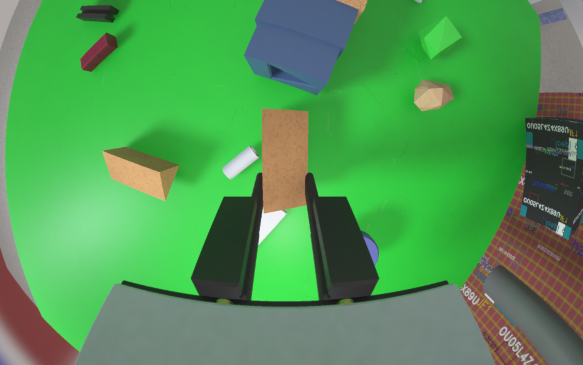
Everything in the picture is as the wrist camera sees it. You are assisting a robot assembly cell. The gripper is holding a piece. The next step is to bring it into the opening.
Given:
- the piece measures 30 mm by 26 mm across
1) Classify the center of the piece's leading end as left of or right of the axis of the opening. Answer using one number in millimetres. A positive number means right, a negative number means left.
+3.5
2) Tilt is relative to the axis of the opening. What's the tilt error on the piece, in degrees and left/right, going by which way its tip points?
20° left
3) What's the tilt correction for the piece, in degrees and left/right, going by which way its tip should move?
20° right
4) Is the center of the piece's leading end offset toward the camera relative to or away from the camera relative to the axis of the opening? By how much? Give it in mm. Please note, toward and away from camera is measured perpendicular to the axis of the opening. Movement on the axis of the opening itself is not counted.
Unclear from this view: probably between 7.0 mm toward and 4.0 mm away. A closer look or another angle would help.
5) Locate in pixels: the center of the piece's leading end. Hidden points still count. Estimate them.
(279, 111)
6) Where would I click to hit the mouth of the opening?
(285, 77)
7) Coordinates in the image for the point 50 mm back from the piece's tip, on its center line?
(279, 193)
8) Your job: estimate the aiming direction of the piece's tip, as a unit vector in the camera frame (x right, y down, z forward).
[0.00, -0.97, -0.23]
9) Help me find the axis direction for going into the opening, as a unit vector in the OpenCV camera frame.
[0.34, -0.91, -0.23]
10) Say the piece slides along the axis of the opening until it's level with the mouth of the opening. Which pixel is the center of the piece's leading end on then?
(290, 79)
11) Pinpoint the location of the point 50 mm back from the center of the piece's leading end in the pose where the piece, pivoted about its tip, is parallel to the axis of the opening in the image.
(252, 188)
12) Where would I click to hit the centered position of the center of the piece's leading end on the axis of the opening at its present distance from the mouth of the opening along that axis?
(273, 108)
